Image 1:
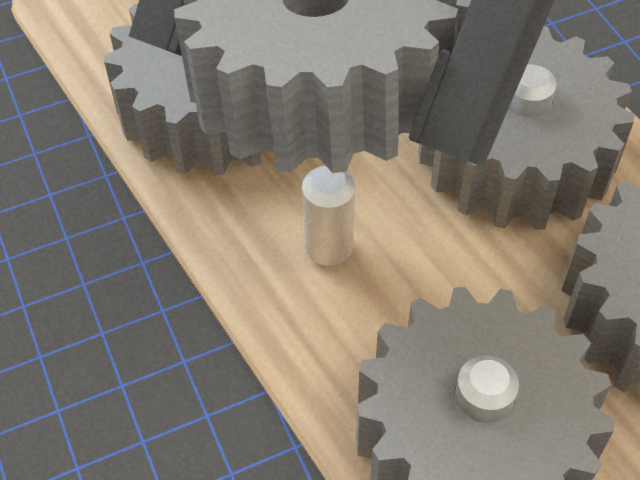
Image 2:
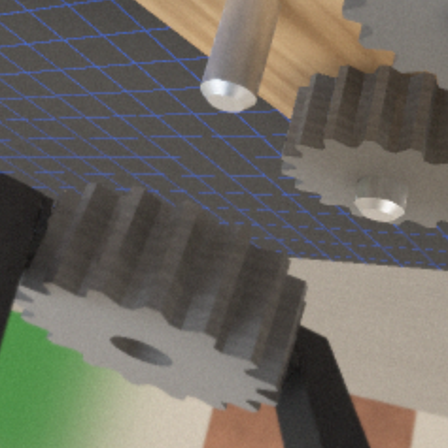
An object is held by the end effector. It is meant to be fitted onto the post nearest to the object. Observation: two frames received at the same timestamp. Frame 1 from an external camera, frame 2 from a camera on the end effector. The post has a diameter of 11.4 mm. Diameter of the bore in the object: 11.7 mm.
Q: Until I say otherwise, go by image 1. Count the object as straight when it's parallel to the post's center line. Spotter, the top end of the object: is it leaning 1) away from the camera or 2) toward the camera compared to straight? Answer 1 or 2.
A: 1

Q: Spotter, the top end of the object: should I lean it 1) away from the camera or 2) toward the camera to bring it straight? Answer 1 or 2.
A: 2

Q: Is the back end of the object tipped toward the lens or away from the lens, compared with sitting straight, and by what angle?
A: Away from the lens, 8°

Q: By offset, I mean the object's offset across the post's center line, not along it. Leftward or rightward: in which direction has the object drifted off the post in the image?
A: Leftward

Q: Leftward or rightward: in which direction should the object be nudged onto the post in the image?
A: Rightward

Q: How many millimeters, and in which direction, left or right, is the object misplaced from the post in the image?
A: 1.2 mm, left

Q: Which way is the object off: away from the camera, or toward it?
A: toward

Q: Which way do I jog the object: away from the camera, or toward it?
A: away

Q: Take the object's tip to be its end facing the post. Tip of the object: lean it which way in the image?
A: Left

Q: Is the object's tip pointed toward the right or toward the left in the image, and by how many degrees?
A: Toward the right, 3°

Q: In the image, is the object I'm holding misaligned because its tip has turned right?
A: Yes
